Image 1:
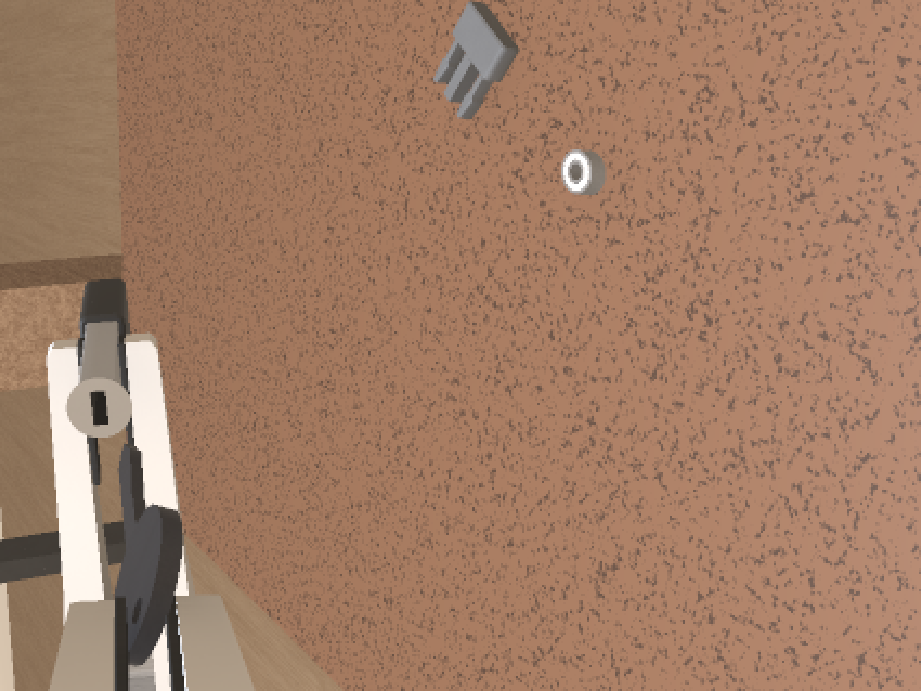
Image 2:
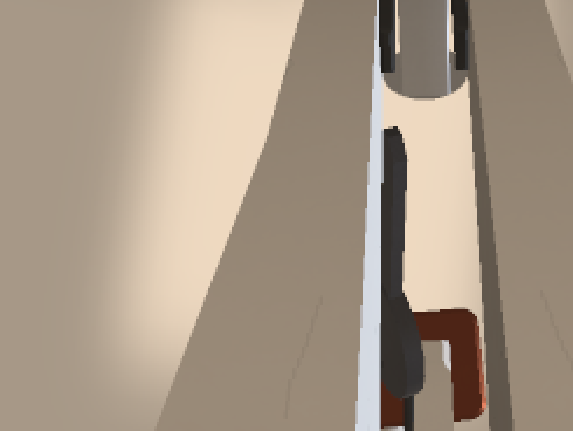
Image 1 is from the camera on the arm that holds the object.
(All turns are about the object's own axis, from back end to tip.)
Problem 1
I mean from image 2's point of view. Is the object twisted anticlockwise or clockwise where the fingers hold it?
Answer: anticlockwise
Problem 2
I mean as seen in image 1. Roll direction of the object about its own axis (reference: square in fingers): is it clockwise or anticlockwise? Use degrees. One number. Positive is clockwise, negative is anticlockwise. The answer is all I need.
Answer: 22
